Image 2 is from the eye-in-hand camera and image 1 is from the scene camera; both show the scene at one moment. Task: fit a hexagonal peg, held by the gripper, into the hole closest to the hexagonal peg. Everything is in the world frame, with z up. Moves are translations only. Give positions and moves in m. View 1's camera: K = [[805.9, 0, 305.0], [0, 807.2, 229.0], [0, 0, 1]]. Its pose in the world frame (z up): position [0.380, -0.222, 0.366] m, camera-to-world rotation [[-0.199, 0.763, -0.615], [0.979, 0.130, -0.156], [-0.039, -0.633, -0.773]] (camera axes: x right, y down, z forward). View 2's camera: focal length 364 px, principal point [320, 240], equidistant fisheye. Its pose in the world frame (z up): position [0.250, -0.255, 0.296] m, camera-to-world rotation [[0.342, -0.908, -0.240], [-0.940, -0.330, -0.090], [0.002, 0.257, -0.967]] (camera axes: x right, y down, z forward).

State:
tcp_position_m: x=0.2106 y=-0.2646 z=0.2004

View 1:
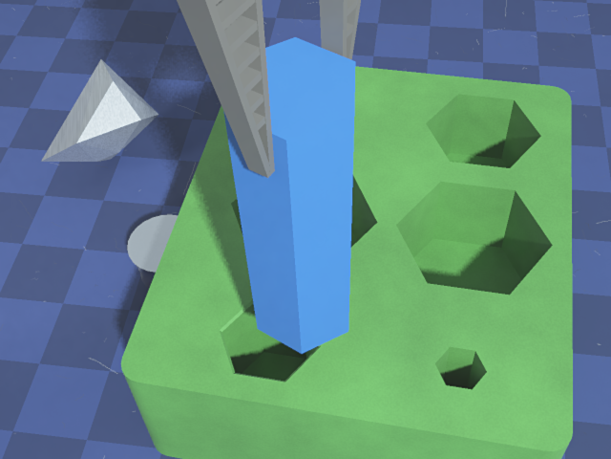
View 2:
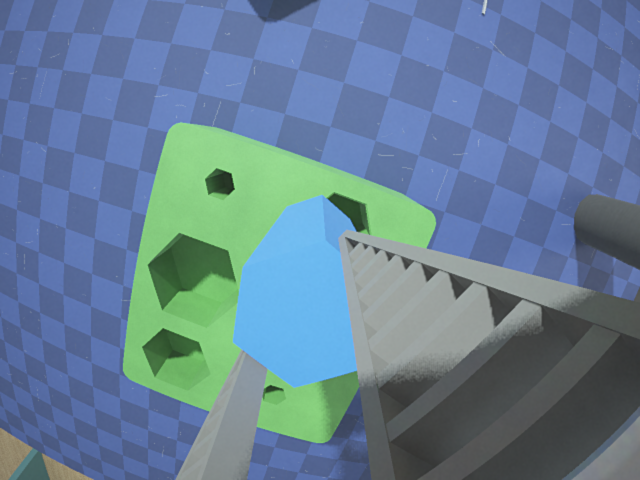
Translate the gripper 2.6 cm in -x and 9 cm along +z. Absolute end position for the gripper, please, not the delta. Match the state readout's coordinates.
x=0.1846 y=-0.2646 z=0.2904
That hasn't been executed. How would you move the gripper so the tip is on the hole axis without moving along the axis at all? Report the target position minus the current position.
x=0.0027 y=-0.0154 z=0.0000
